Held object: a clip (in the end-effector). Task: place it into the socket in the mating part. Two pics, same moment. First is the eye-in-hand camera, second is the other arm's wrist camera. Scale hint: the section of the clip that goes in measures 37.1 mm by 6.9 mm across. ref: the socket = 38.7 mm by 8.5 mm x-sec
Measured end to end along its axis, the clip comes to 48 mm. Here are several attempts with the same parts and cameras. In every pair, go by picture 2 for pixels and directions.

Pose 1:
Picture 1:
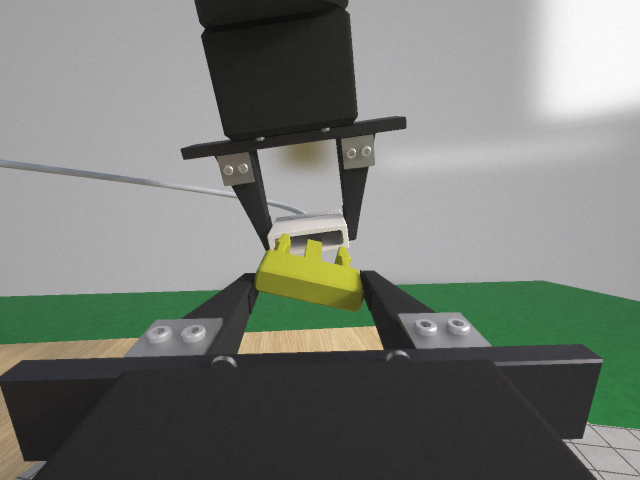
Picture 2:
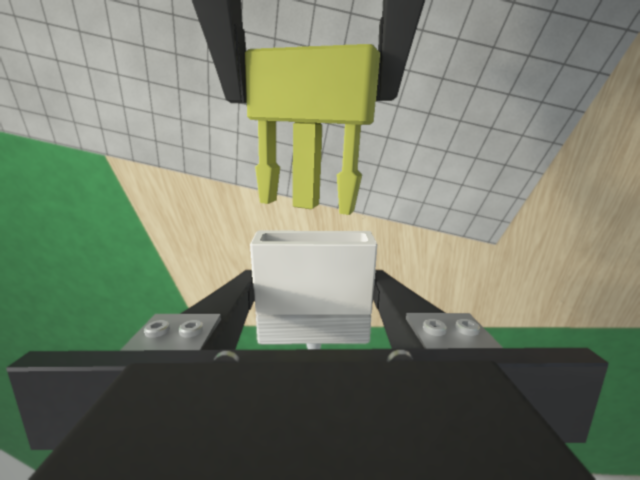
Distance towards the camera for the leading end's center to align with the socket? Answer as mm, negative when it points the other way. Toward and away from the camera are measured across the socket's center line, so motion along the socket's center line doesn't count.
-0.7

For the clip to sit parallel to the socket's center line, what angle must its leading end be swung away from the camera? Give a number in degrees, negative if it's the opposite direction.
2

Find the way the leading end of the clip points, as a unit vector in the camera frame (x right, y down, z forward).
[-0.04, 0.94, 0.33]

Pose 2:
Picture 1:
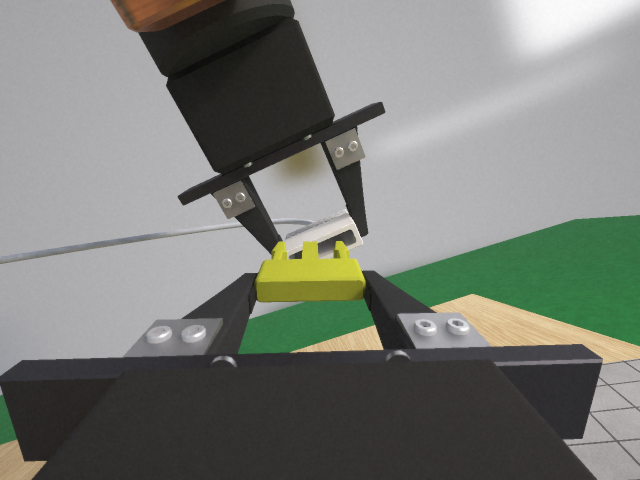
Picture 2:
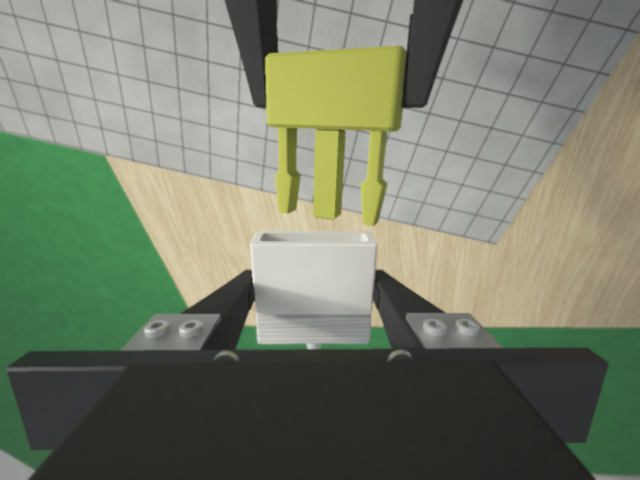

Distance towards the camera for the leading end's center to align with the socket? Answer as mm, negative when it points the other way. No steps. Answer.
-6.4

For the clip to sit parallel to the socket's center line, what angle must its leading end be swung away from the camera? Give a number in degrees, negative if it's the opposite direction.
2

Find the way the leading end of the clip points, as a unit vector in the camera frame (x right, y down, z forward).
[-0.03, 0.94, 0.33]

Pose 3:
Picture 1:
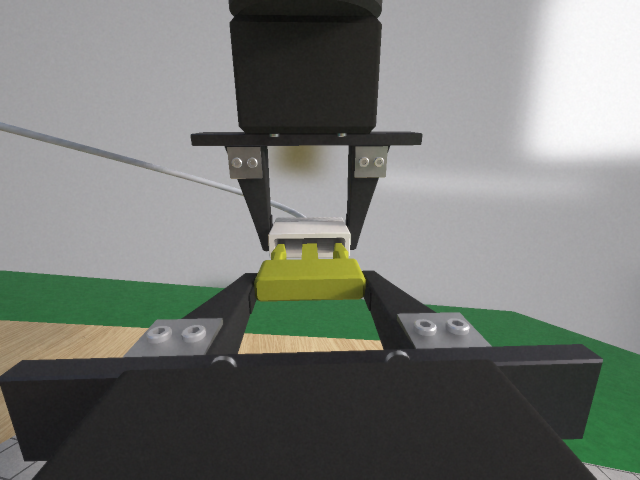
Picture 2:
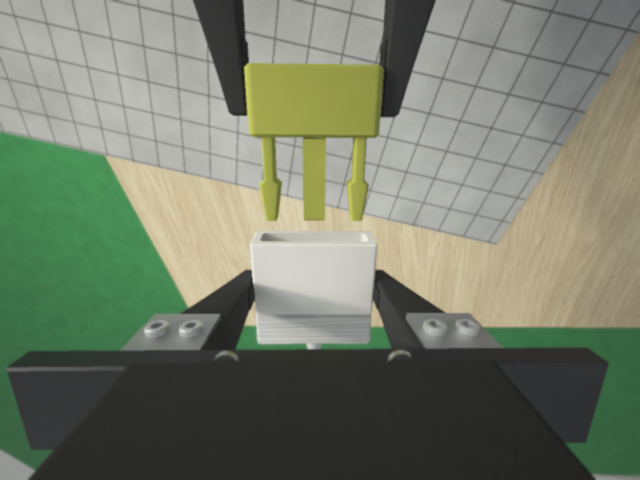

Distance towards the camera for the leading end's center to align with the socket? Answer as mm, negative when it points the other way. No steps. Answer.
0.0

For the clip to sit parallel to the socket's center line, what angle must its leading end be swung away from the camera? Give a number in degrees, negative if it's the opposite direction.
0

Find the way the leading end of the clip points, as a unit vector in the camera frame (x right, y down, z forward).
[-0.01, 0.93, 0.36]

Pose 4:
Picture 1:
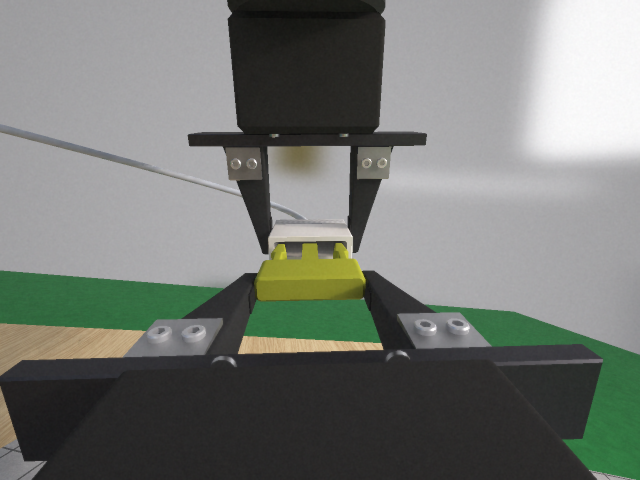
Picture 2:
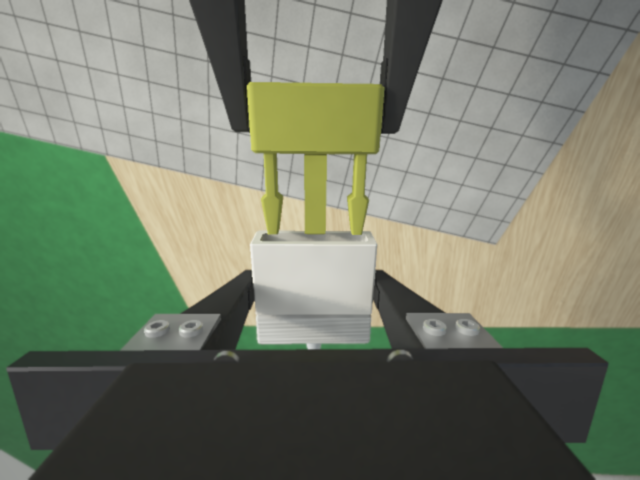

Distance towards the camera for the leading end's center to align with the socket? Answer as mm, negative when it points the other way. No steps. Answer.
-0.4

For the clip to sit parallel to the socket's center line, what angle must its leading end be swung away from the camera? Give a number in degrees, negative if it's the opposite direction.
0

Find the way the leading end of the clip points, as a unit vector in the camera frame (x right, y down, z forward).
[-0.01, 0.93, 0.36]

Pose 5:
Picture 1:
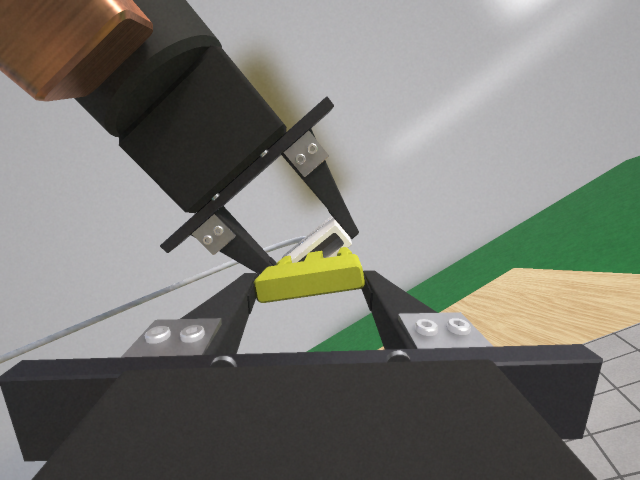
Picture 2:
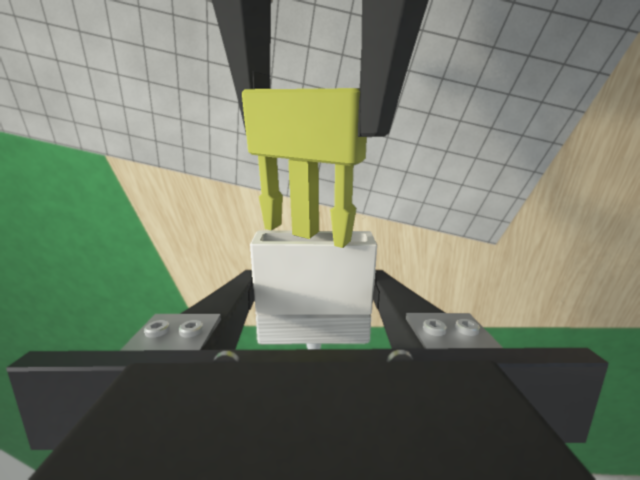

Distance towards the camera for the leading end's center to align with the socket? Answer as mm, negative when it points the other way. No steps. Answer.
0.3

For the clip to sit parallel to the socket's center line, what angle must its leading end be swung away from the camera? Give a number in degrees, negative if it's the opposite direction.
-4

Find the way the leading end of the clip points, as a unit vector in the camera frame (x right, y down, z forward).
[0.01, 0.91, 0.42]

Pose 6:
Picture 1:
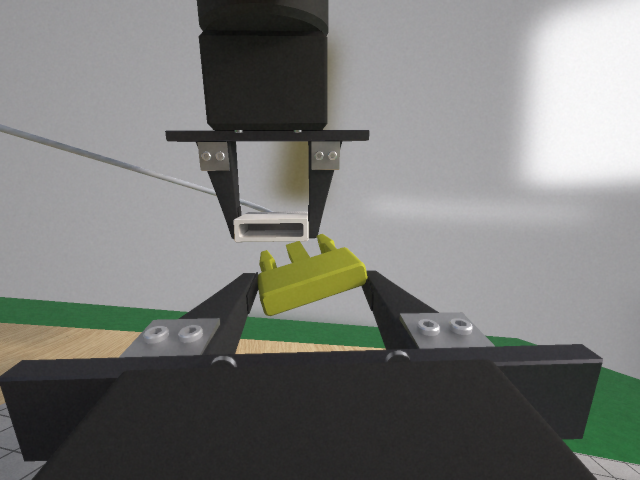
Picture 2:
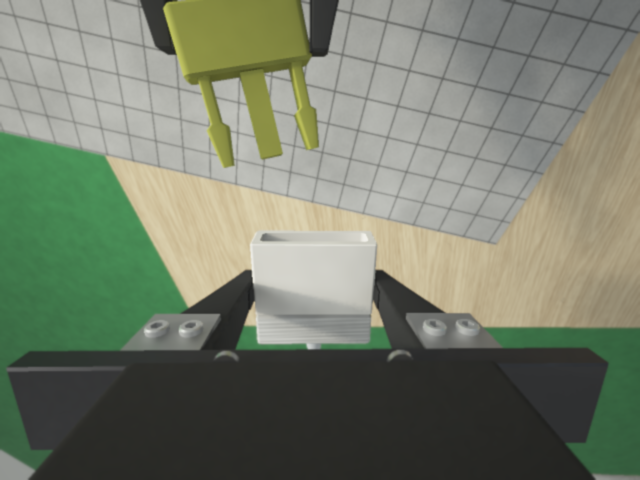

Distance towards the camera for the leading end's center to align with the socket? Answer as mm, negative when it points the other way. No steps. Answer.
6.3

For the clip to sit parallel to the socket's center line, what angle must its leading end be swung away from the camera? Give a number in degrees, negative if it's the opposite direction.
8

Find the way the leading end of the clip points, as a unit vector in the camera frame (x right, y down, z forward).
[0.21, 0.95, 0.24]
